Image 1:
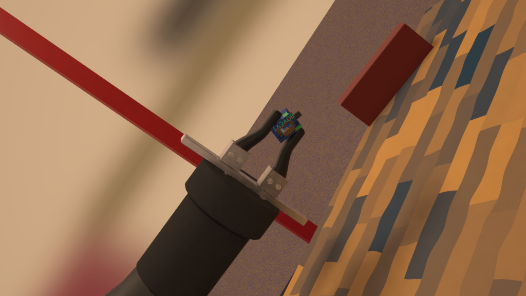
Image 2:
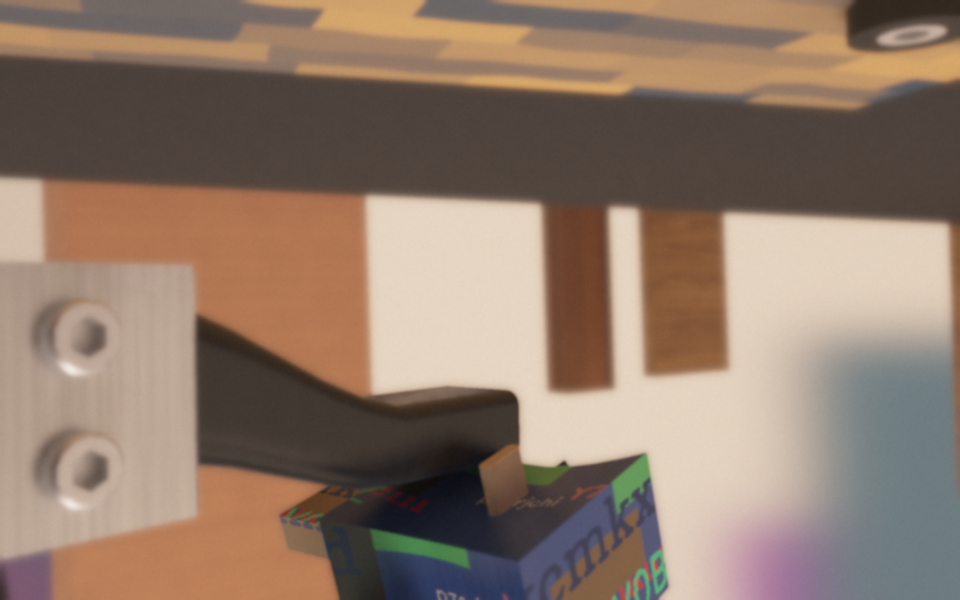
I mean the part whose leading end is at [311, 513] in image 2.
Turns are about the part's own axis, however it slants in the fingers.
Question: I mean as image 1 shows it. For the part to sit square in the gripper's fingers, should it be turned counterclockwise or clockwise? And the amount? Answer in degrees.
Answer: Counterclockwise, 16°
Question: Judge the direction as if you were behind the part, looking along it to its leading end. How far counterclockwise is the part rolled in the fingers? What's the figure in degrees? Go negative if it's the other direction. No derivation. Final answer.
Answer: +16
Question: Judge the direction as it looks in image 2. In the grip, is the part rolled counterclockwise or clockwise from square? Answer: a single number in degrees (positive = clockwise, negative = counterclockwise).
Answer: -16
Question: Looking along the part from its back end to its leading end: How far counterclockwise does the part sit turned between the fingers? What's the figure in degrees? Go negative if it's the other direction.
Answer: +16
